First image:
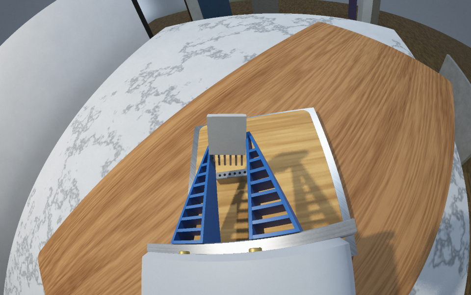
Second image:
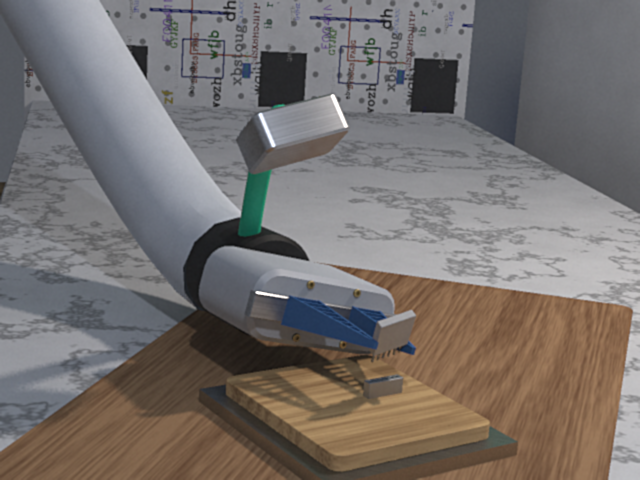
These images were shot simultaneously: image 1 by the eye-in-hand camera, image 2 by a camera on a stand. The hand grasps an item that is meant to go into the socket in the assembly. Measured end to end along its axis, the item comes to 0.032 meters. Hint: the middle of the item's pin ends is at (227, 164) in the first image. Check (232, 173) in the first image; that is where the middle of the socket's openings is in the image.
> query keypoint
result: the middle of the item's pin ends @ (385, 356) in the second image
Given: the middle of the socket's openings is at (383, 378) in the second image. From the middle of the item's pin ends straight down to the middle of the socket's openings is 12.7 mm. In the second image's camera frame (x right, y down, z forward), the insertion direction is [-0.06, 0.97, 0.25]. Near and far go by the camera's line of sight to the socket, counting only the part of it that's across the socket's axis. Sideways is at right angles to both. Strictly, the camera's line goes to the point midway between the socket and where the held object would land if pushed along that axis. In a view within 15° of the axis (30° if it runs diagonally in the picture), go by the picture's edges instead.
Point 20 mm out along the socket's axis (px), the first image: (224, 158)
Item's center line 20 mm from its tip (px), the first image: (227, 135)
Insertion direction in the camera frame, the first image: [0.20, 0.56, 0.80]
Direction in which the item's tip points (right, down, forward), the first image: [0.00, 0.90, 0.44]
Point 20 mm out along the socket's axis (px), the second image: (386, 344)
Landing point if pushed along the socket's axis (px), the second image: (383, 378)
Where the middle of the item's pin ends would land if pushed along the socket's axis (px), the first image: (232, 173)

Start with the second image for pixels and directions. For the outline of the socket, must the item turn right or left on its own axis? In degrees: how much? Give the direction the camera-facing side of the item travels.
0°

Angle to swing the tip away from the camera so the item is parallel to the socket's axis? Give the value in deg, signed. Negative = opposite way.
-30

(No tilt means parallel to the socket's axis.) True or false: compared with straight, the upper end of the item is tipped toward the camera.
True

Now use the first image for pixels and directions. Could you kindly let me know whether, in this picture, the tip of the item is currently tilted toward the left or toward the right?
The tip is tilted toward the left.

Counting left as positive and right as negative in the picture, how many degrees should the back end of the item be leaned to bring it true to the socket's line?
21°
